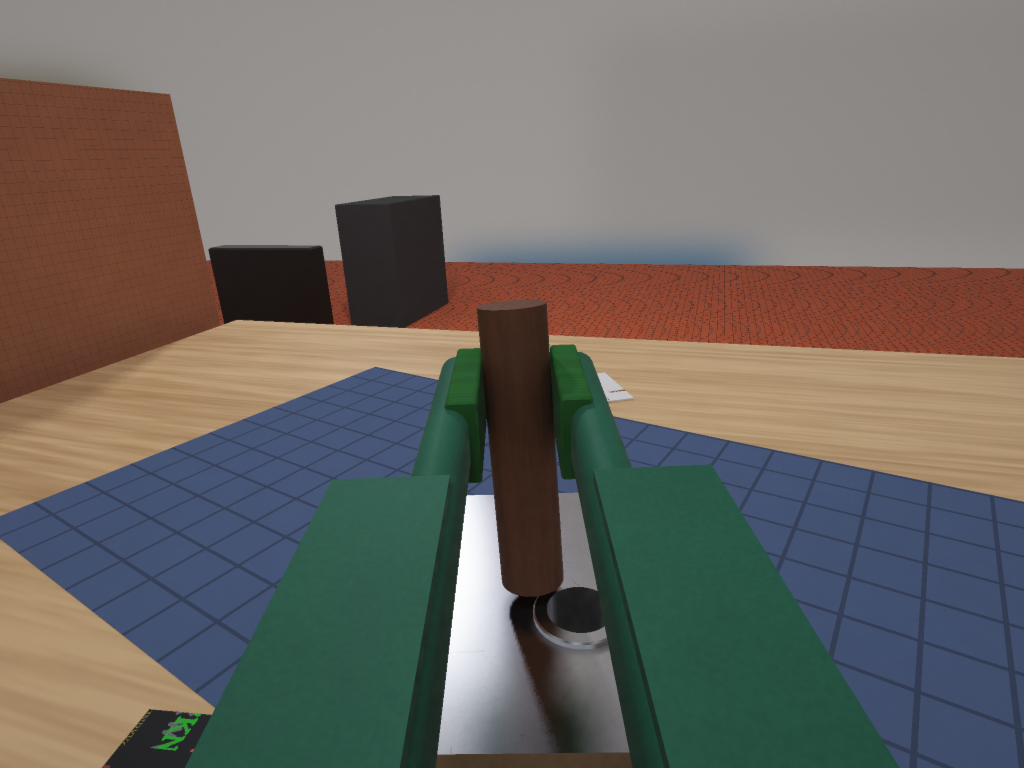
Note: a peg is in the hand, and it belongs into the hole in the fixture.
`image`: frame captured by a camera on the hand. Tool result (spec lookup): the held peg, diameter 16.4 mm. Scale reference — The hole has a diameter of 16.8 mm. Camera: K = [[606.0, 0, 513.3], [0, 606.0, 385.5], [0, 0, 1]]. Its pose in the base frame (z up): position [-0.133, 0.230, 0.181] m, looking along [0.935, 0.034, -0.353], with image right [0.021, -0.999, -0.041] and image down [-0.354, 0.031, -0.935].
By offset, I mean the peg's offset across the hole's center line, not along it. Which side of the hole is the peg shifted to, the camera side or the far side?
The far side, 7.5 mm.
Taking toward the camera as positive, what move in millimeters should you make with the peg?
7.5 mm
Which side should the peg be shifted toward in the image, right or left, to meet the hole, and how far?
Right, 12.0 mm
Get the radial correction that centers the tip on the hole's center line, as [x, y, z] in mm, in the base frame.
[-7.8, -11.8, 0.0]
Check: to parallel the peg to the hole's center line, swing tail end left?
no
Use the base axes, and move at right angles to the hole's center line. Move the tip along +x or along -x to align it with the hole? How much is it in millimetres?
7.8 mm -x
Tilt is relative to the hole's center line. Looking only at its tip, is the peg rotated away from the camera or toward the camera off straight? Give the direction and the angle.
Toward the camera, 5.5°
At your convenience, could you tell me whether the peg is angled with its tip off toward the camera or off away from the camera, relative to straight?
Toward
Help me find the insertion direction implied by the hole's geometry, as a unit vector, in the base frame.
[0.00, 0.00, -1.00]
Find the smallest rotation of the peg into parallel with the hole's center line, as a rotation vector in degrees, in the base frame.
[2, -6, 0]
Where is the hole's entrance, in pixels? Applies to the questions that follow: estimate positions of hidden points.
(579, 608)
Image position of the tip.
(532, 578)
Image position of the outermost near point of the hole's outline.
(581, 633)
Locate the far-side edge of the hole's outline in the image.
(578, 586)
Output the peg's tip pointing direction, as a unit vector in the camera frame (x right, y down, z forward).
[0.08, 0.96, 0.26]
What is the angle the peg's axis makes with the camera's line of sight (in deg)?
57.3
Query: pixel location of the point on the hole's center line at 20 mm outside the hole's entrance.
(579, 542)
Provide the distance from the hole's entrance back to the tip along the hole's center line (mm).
3.6
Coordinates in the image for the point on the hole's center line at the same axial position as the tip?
(579, 597)
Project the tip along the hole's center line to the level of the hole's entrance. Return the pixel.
(533, 589)
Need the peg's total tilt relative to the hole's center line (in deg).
6.0
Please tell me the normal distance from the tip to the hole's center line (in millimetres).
14.2
